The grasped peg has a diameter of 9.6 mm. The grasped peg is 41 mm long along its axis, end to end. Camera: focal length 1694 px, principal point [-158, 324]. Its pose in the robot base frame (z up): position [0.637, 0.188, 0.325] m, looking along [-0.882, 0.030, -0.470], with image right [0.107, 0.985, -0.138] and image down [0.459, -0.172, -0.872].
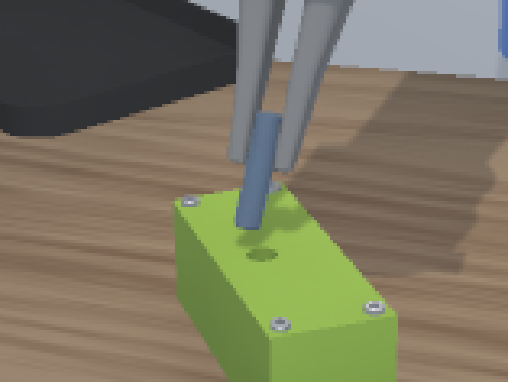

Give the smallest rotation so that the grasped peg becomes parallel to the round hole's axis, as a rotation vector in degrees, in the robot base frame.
[17, 11, 0]
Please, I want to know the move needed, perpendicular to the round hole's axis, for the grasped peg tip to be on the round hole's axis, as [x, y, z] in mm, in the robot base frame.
[8.1, 2.8, 0.0]
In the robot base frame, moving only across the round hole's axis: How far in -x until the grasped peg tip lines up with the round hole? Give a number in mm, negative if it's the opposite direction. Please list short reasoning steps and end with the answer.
Move right ≈ 5.1 mm, along [0.30, 0.95, 0.00]
Move away from the camera ≈ -6.9 mm, along [-0.95, 0.30, 0.00]
x: 5.1 × 0.3 + -6.9 × -0.95 = 8.1 mm
Answer: -8.1
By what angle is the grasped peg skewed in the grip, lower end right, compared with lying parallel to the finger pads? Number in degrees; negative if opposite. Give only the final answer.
0
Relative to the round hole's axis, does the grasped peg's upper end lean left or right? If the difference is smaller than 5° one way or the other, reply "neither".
Right
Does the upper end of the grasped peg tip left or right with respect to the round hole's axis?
Right
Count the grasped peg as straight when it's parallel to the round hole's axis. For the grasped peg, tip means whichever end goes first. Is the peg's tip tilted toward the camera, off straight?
Yes.
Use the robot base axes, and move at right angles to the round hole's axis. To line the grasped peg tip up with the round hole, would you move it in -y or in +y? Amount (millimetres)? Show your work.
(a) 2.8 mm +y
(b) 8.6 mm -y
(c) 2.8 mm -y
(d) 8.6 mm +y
Move right ≈ 5.1 mm, along [0.30, 0.95, 0.00]
Move away from the camera ≈ -6.9 mm, along [-0.95, 0.30, 0.00]
y: 5.1 × 0.95 + -6.9 × 0.3 = 2.8 mm
Answer: a
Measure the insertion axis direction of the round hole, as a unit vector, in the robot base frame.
[0.00, 0.00, -1.00]
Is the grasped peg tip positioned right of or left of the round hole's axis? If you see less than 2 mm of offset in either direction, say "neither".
Left
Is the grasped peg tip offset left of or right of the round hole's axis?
Left
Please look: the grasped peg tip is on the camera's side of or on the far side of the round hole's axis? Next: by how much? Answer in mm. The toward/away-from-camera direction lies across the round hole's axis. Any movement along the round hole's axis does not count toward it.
Hard to tell from this view: probably between 5.0 mm to the far side and 16.0 mm to the far side. I'd look again from closer, or from another side.
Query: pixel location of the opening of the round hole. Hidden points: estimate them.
[262, 254]
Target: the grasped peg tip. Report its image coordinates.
[246, 227]
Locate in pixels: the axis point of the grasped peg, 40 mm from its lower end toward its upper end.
[269, 117]
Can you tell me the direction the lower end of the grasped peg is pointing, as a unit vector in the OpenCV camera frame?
[-0.14, 0.96, 0.26]
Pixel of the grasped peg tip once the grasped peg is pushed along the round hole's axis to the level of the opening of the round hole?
[247, 246]
